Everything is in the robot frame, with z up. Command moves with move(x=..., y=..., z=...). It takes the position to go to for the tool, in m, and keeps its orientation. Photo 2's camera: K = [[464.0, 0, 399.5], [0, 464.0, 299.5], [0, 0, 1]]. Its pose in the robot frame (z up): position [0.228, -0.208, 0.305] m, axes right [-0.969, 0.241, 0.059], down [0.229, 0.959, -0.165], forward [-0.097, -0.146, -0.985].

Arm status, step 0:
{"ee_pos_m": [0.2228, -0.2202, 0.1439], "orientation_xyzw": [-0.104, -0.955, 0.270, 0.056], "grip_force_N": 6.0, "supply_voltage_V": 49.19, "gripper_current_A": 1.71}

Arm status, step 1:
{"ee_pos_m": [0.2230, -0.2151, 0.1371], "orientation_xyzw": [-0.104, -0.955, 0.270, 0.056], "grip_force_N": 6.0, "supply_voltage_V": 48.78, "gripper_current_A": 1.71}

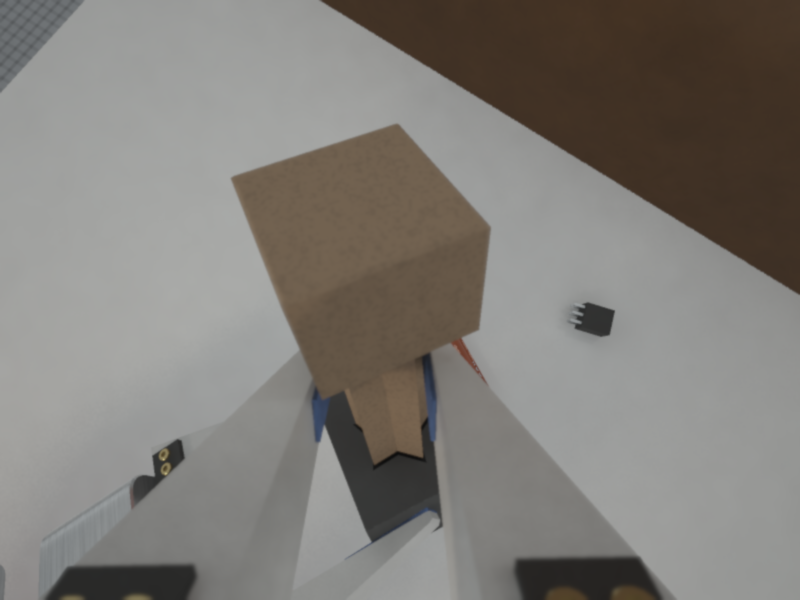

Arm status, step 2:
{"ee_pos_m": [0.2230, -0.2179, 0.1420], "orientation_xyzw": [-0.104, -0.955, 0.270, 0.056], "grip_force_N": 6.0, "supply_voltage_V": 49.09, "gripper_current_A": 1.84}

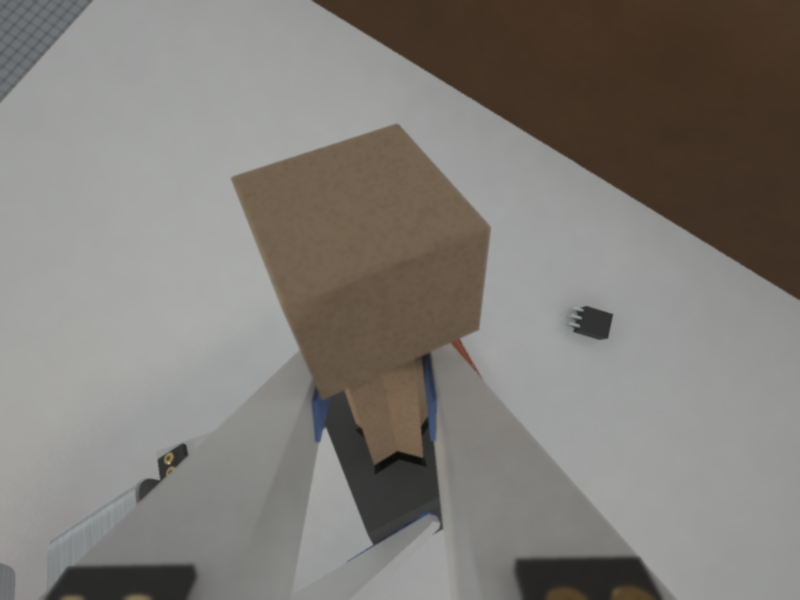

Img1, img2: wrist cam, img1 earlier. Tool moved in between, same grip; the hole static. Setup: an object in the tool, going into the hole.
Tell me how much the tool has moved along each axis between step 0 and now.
[0.0002, 0.0023, -0.0019]
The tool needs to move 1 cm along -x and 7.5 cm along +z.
move(x=0.2130, y=-0.2179, z=0.2170)
